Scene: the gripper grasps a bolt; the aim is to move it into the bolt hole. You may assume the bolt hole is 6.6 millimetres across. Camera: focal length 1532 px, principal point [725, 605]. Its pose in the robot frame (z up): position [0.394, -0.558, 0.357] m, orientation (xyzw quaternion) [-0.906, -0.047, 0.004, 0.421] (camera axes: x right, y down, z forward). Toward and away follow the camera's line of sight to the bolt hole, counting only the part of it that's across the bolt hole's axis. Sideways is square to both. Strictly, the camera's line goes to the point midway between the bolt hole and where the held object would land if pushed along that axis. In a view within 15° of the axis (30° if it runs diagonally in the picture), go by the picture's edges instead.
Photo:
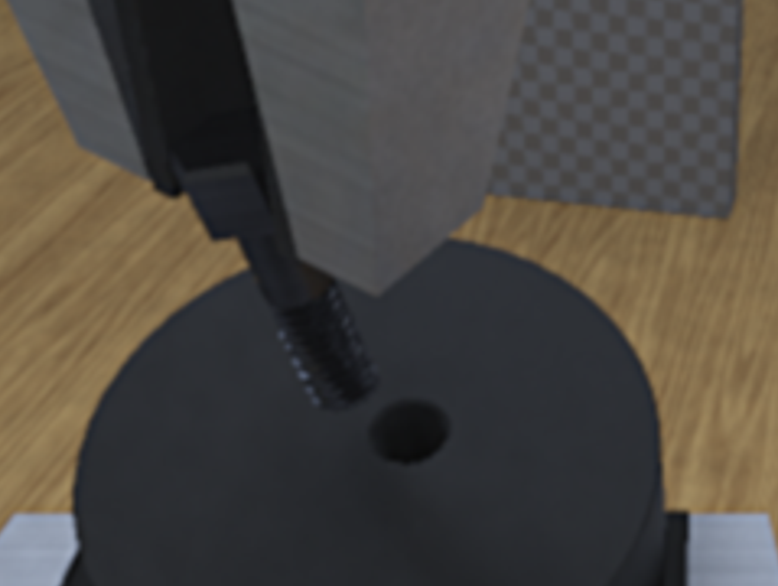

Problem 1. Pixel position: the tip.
[347, 390]
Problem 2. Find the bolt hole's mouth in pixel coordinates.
[409, 431]
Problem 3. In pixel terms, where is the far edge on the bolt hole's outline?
[399, 403]
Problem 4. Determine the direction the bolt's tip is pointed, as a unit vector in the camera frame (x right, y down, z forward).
[0.18, 0.66, 0.73]
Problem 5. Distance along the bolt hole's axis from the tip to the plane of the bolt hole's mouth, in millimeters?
4.6 mm
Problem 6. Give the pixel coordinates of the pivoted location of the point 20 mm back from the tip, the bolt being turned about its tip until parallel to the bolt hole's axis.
[290, 223]
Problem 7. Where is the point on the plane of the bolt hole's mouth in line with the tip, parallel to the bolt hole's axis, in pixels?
[358, 422]
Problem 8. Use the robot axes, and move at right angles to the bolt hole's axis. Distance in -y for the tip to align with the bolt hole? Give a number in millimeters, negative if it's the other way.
0.6
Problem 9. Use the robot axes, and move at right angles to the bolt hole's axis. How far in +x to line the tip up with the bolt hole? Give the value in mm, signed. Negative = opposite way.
4.7
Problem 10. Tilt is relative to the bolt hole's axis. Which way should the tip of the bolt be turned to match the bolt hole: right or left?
Left
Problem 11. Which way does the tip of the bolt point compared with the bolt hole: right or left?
Right
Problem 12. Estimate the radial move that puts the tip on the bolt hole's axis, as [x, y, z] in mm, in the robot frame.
[4.7, -0.6, -0.2]
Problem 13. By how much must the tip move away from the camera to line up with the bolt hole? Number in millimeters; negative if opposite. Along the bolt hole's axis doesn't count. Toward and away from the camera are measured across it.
-2.6
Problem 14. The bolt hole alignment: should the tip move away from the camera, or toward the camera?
Toward
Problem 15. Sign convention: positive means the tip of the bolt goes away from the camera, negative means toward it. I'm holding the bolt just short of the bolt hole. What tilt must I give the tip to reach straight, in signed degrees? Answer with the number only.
15
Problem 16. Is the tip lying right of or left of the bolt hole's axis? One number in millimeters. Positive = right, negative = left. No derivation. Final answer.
-3.9
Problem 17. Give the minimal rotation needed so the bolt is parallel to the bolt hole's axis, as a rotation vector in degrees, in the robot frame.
[11, 11, 4]
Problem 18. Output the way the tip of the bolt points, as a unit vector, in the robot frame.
[0.20, 0.15, -0.97]
